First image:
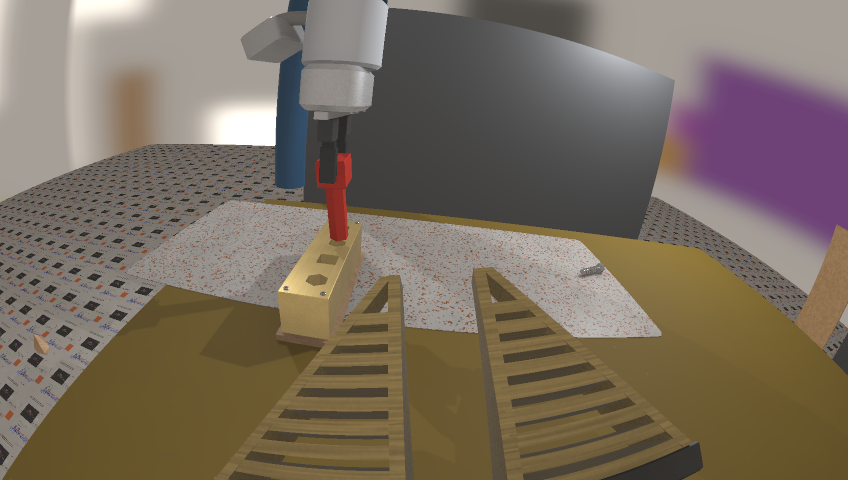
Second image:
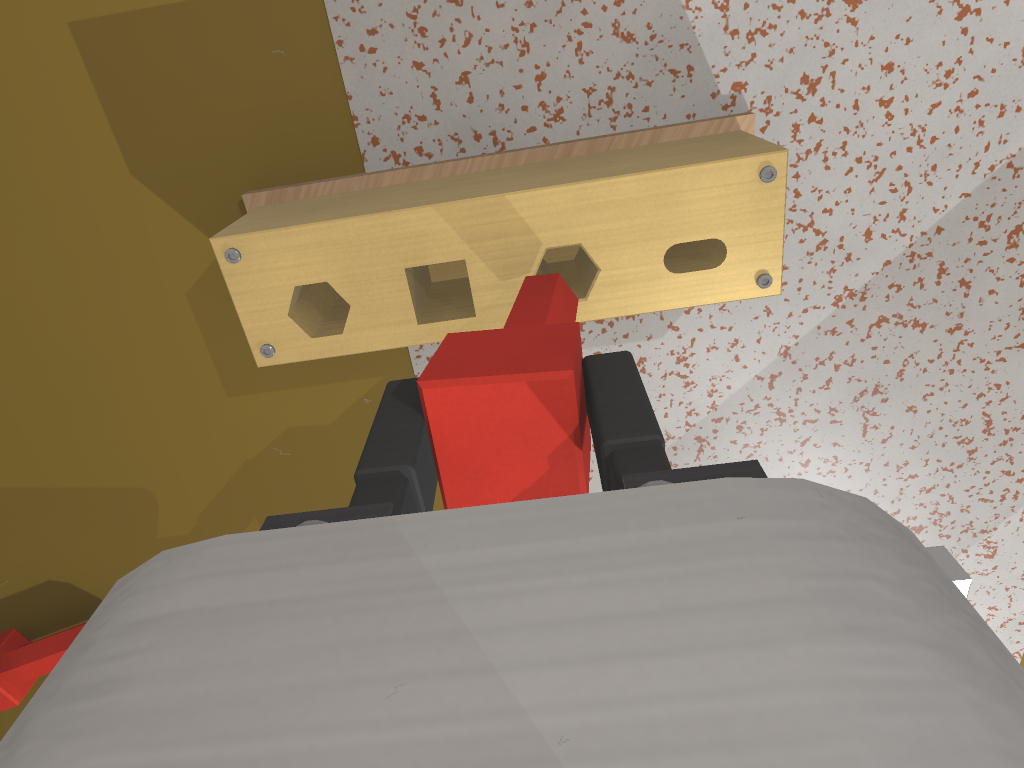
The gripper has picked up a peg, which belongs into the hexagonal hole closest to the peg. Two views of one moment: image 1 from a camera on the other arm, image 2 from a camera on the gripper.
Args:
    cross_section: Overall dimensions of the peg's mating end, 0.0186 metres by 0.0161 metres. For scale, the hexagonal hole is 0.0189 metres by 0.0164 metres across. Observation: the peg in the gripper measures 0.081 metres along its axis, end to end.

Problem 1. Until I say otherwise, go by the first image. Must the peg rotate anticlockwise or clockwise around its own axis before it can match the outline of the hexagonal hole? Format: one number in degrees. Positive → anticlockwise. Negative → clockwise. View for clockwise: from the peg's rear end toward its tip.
0

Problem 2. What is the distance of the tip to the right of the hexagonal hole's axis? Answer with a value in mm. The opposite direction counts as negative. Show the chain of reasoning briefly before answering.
Tip at (339, 236), hexagonal hole at (337, 242)
Gap along the axis ≈ 9.8 mm
Pushed straight in, it lands at (339, 245)
Its miss has a component of 2.2 px to the right
Scale that way ≈ 0.99 px/mm
Offset = 2.2 / 0.99 = 2.2 mm
So: 2.2

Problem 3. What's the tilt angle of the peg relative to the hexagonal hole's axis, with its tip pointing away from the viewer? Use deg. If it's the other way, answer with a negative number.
6

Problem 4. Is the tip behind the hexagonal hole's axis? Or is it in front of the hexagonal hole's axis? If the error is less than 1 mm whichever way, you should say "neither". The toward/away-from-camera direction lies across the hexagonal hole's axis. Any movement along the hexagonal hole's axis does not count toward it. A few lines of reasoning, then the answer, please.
The first image: tip at (339, 236), hexagonal hole at (337, 242)
The second image: tip at (545, 302), hexagonal hole at (566, 274)
Let g be the gap along the axis, d the offset away from the first image's camera, and s the offset to the right in the first image
s ≈ 2.2 mm
In the first image it looks 5.6 mm out along the axis: 0.91 g + 0.42 d = 5.6
In the second image it looks -7.4 mm across the axis (right is positive): 0.99 d + 0.11 s = -7.4
Solving: g = 9.7 mm, d = -7.7 mm
So: in front

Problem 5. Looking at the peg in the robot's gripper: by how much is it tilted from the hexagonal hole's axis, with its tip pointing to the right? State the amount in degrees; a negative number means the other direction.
6

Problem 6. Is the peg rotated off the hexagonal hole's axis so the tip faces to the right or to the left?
right
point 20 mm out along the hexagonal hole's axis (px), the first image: (337, 224)
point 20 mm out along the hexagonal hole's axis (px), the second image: (571, 299)
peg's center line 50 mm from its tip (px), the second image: (524, 374)
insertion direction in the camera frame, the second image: [0.00, -0.47, 0.88]
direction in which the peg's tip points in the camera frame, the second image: [0.13, -0.42, 0.90]
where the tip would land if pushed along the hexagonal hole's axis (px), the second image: (544, 290)

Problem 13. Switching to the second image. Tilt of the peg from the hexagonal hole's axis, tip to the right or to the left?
right

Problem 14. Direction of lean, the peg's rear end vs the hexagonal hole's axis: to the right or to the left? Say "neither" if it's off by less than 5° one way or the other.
left
